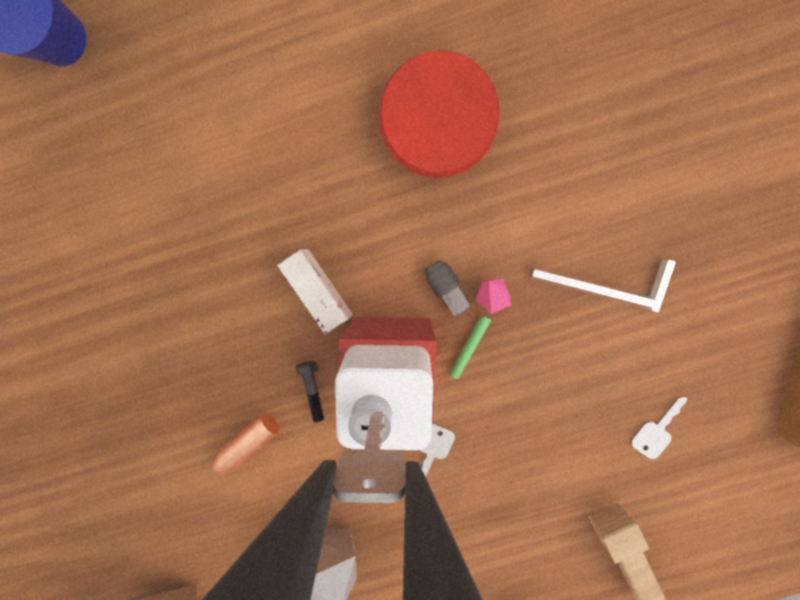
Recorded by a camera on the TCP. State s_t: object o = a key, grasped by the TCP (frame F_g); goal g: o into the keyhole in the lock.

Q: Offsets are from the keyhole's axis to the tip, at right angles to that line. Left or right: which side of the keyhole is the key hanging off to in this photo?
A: right

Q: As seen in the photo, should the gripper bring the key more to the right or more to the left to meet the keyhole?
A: It should bring it more to the left.

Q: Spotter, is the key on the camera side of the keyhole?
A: Yes
